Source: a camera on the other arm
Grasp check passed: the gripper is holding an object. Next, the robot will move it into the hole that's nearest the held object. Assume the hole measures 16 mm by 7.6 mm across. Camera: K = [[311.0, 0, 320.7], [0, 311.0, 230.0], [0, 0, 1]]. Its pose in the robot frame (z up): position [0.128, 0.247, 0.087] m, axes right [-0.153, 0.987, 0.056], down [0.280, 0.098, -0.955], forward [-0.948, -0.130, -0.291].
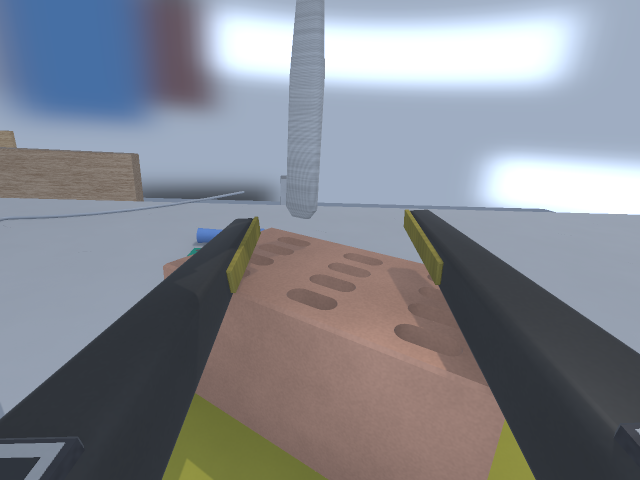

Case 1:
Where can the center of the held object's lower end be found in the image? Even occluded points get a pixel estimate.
(300, 216)
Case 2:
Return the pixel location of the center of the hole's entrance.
(293, 241)
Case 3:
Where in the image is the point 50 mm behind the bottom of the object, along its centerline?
(306, 90)
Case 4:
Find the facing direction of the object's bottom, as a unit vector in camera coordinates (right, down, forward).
[-0.06, 0.96, 0.29]
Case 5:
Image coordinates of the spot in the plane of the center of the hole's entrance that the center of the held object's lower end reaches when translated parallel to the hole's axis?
(299, 242)
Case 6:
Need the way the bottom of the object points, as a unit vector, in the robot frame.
[0.01, 0.00, -1.00]
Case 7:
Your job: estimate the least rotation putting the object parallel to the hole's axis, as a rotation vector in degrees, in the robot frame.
[0, 0, 0]
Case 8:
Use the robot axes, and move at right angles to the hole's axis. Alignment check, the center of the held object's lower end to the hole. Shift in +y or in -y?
-y
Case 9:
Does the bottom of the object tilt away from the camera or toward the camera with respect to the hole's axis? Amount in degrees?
0°
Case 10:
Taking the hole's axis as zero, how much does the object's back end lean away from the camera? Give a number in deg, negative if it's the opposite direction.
0
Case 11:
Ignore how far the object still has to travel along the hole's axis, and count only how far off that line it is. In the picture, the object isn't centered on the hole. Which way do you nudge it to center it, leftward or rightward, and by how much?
Leftward, 3 mm
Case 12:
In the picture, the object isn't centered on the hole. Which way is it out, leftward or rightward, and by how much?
Rightward, 3 mm
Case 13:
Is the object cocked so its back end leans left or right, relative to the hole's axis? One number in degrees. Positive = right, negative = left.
0
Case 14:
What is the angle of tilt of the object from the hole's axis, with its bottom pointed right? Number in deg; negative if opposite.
0
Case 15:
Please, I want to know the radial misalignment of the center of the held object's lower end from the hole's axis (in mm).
3 mm
